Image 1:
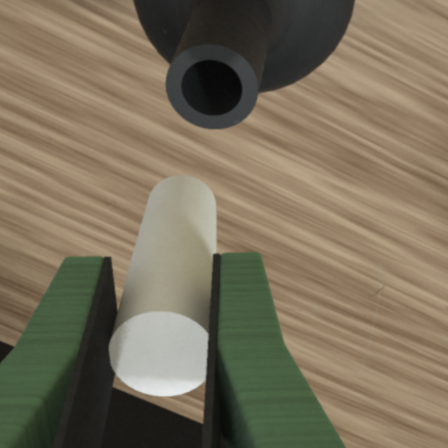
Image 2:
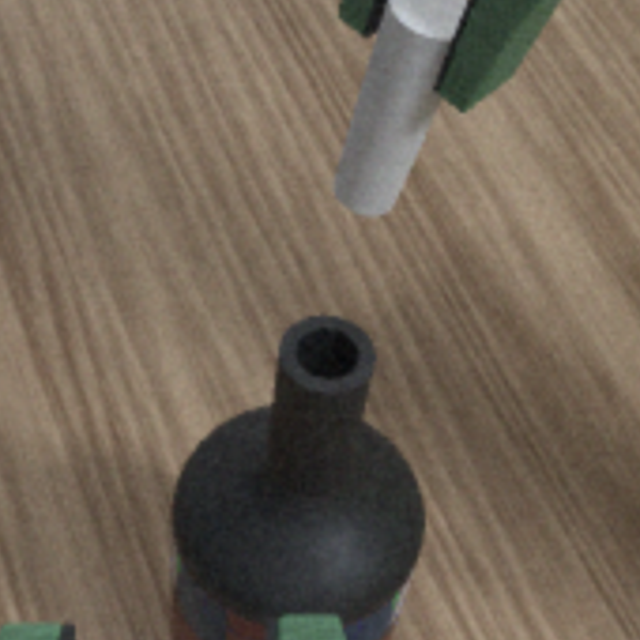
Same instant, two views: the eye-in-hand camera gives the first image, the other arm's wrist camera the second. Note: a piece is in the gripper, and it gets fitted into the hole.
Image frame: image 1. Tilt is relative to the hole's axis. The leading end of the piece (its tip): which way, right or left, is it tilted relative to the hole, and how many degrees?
Left, 4.3°

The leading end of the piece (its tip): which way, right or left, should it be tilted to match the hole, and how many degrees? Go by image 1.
Right, 4.3°

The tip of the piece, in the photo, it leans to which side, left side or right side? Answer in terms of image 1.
left

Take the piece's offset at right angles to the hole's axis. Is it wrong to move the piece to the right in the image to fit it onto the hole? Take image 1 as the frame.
Yes

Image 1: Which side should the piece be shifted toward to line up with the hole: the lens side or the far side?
the far side

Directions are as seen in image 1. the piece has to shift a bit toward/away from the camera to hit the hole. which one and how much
away, 1 mm

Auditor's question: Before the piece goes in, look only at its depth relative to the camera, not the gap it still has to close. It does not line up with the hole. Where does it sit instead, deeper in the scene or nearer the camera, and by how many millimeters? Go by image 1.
Nearer the camera, 1 mm

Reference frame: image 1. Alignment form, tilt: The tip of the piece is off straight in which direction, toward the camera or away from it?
The tip is off straight by 6.3° away from the camera.

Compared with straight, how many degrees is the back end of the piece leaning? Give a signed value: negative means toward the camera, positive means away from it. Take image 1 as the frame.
-6.3°
